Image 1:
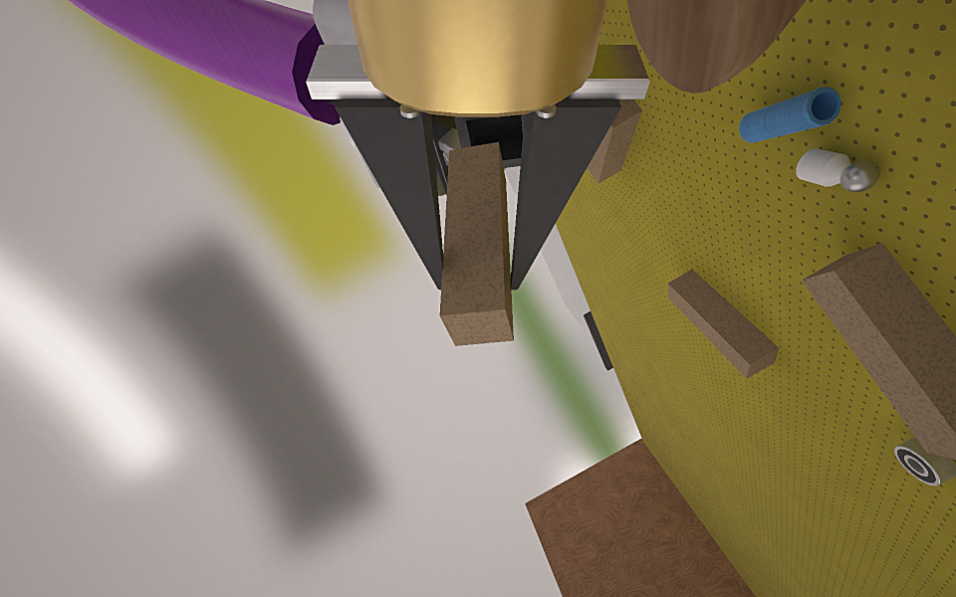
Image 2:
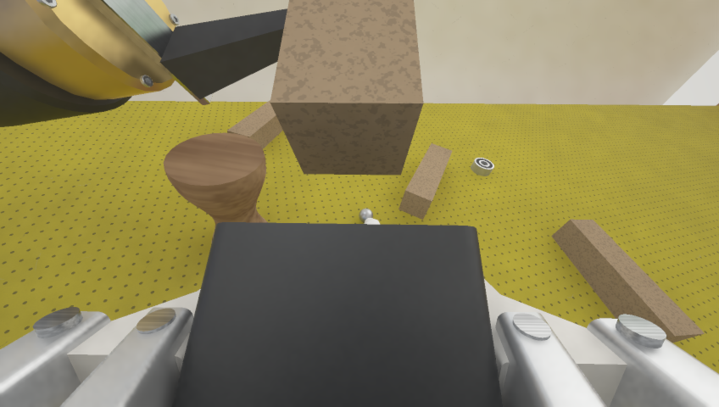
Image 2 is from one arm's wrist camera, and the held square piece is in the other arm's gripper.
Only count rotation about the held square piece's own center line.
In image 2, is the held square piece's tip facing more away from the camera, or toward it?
toward
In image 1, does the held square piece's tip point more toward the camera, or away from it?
away
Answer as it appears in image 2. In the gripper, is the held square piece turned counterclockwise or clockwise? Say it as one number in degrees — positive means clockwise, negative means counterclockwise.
11
